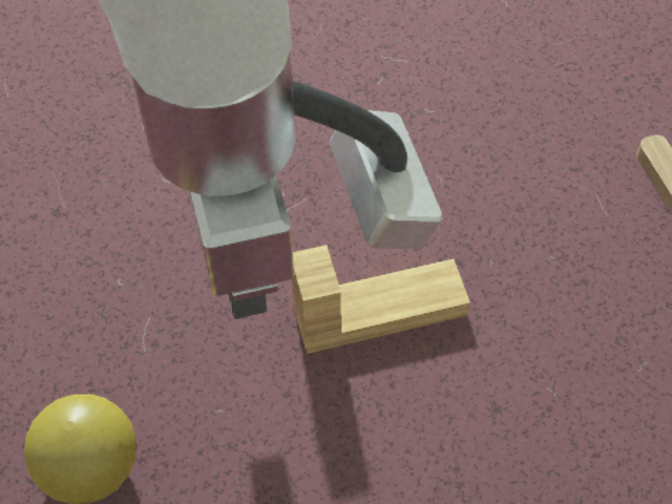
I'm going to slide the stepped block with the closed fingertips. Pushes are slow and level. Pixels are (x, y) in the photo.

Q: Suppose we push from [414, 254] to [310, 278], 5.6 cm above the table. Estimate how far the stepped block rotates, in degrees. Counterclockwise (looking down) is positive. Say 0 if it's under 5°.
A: 0

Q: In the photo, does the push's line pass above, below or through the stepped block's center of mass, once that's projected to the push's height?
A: Through it

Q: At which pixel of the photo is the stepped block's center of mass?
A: [356, 301]

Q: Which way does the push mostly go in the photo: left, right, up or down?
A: left
